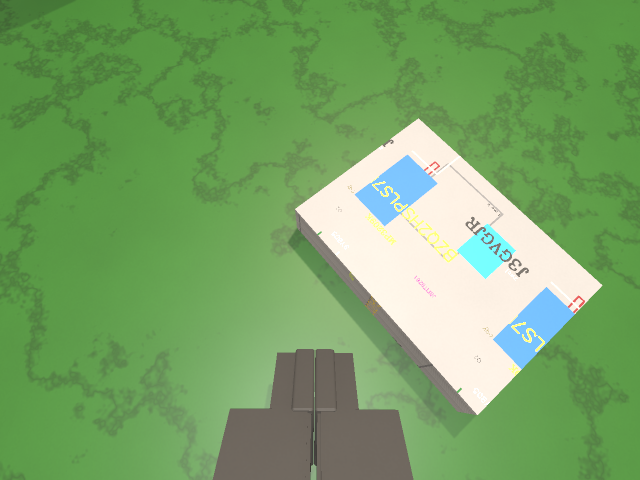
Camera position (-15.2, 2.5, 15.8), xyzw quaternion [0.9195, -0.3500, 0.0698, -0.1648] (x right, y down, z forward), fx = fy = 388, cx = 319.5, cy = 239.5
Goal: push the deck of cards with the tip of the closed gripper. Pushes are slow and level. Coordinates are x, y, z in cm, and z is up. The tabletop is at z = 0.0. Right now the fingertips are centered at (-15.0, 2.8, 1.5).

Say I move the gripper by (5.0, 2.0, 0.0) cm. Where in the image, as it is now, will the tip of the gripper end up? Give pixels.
(375, 245)

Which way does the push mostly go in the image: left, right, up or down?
up

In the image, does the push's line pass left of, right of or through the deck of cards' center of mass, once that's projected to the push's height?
Left of it

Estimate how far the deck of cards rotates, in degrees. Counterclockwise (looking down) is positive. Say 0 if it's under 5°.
-20
